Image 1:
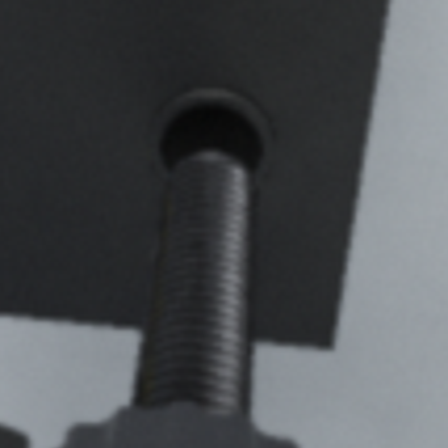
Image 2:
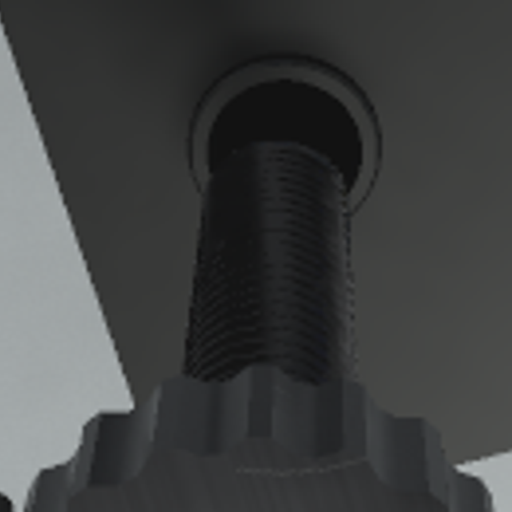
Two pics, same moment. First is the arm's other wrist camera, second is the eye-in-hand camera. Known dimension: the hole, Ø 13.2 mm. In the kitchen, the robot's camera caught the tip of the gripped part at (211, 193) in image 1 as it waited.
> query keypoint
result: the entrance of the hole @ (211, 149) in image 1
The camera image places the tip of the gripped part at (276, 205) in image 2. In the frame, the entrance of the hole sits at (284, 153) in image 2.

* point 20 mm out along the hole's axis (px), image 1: (202, 237)
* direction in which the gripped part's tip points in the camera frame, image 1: [0.05, -0.48, 0.88]
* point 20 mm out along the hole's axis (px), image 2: (280, 251)
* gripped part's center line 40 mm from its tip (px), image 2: (265, 459)
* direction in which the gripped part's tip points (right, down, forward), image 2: [0.00, -0.27, 0.96]
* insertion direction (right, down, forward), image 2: [0.00, -0.27, 0.96]
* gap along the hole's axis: 10.5 mm
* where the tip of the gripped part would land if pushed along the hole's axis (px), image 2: (278, 155)
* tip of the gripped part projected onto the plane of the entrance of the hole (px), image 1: (215, 149)
